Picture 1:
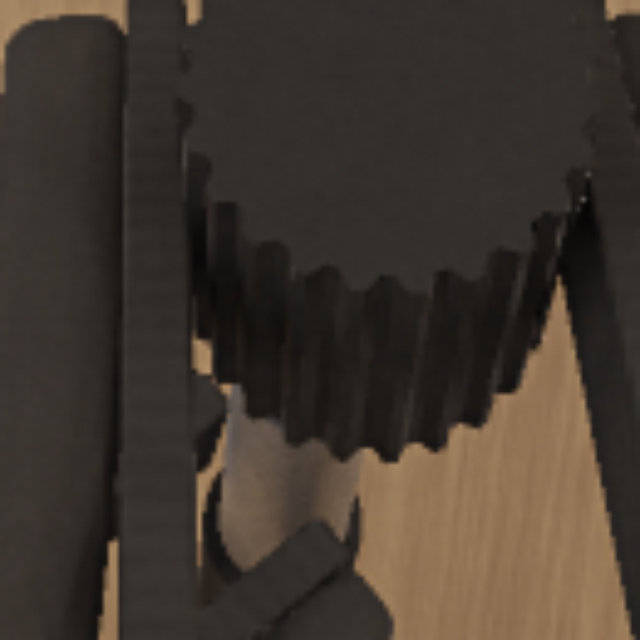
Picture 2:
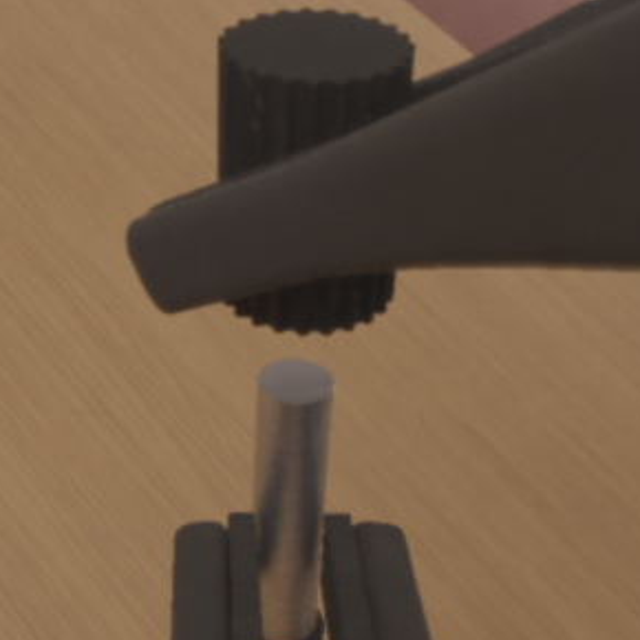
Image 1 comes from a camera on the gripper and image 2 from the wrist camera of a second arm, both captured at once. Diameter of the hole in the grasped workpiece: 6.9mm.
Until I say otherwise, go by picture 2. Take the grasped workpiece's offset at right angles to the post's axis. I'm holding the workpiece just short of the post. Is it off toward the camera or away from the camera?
It's off away from the camera.
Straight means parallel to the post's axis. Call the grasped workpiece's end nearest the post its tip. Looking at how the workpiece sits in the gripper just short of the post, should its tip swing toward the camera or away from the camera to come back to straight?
Its tip should swing 2° toward the camera.
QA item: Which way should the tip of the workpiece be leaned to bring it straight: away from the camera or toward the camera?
The tip should be leaned 2° toward the camera.
